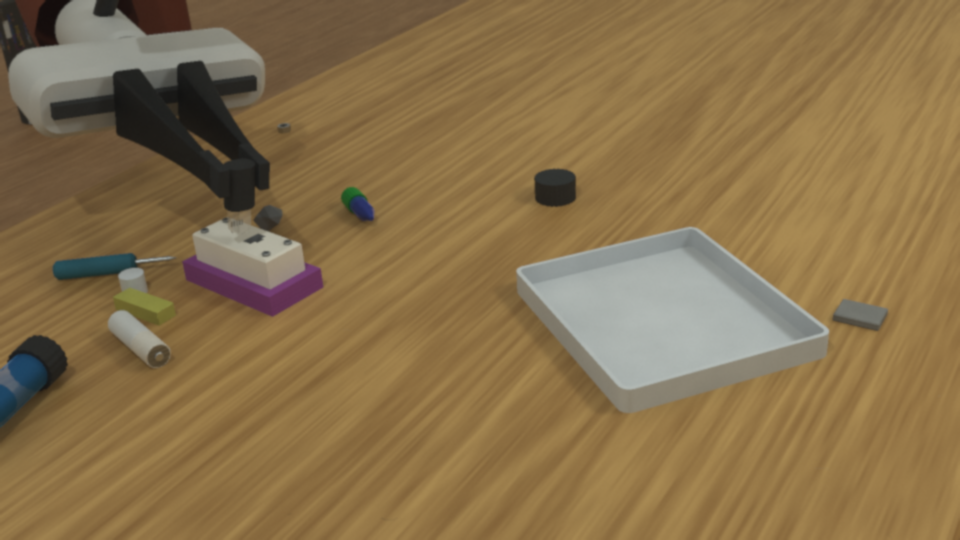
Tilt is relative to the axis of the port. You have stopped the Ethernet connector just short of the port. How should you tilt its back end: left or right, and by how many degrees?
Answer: Left, 9°
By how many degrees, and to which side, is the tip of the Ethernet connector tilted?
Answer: 9° to the left
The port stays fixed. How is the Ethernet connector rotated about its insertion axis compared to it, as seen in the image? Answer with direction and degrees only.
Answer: clockwise 16 degrees
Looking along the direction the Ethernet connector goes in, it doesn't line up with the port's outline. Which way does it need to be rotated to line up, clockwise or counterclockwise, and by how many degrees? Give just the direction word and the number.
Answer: counterclockwise 16
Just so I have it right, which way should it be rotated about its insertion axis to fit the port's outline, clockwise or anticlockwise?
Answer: Anticlockwise
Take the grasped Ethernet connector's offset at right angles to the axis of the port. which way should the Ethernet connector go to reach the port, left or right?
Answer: right
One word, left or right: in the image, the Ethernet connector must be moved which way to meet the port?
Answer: right
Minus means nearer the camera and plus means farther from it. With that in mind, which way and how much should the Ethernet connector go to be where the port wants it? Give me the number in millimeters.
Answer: +2.3 mm
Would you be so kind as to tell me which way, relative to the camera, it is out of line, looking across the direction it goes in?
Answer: Toward the camera
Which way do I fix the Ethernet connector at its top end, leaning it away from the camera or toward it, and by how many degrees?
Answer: Away from the camera, 5°
